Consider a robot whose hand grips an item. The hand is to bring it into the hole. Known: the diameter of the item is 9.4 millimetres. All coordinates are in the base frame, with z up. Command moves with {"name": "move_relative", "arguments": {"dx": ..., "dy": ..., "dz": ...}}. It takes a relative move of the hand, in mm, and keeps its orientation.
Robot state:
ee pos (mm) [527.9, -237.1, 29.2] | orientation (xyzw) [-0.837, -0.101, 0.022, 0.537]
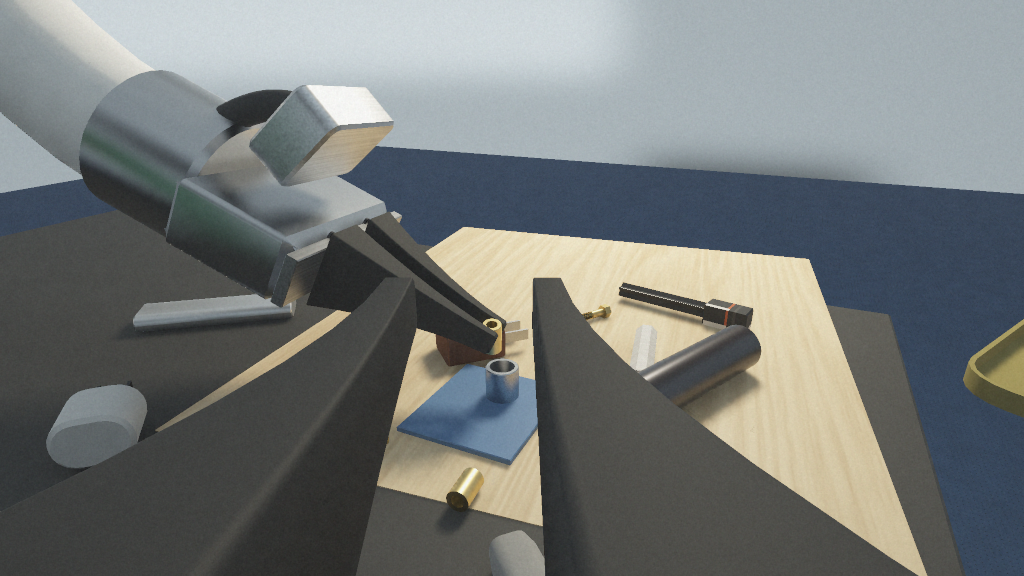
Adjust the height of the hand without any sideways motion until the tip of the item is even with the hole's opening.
{"name": "move_relative", "arguments": {"dx": 0.0, "dy": 0.0, "dz": -9.2}}
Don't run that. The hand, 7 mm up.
{"name": "move_relative", "arguments": {"dx": 0.0, "dy": 0.0, "dz": 7.0}}
